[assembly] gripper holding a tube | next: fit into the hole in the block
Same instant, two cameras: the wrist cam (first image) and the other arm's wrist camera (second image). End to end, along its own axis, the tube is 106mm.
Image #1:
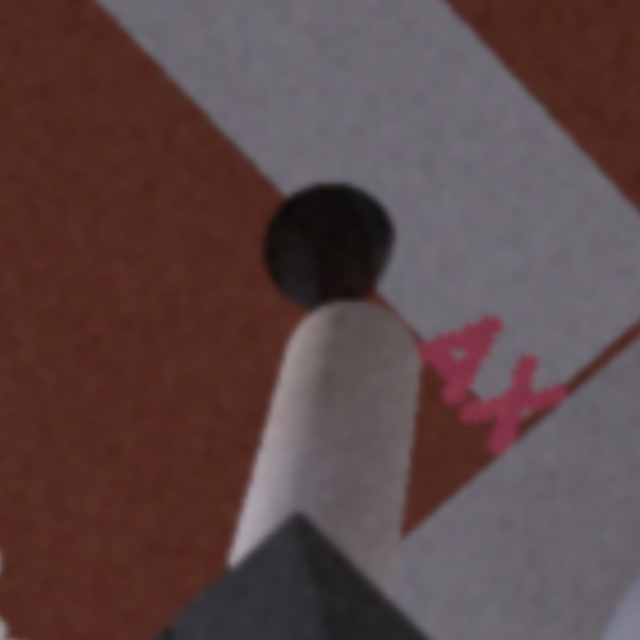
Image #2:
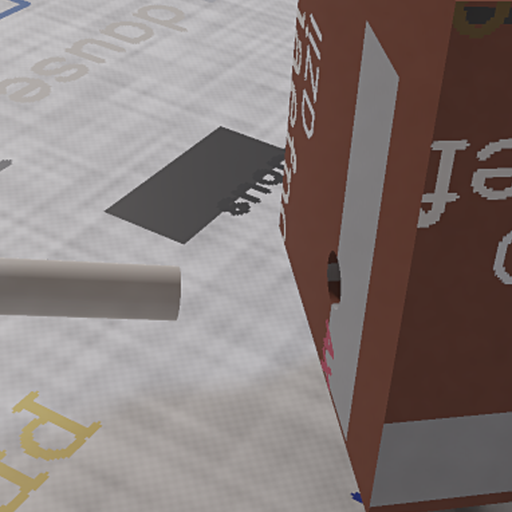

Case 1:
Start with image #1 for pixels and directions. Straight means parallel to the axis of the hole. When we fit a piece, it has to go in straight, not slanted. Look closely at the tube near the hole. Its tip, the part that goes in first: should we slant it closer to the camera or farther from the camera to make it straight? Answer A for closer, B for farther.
A
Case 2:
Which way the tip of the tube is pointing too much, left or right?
It points too much to the right.
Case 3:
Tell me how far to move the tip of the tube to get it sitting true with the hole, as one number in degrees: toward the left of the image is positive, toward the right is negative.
5°
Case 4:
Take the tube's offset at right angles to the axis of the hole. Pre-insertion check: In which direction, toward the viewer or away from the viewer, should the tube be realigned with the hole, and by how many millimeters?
Toward the viewer, 0.6 mm
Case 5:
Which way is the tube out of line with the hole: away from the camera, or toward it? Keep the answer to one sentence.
It is out of line away from the camera.
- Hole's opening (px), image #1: (330,248)
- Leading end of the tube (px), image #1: (353,366)
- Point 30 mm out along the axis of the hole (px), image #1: (351,400)
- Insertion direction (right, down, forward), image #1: [0.00, -0.42, 0.91]
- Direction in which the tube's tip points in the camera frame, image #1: [0.10, -0.36, 0.93]
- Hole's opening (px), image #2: (334,280)
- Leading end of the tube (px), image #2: (177,293)
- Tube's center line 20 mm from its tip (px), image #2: (27,287)
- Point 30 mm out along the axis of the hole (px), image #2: (120,292)
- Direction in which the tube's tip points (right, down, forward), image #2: [0.96, 0.06, 0.28]
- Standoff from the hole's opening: 22.3 mm
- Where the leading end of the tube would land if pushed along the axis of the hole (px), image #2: (333,283)
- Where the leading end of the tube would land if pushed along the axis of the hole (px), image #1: (337,256)
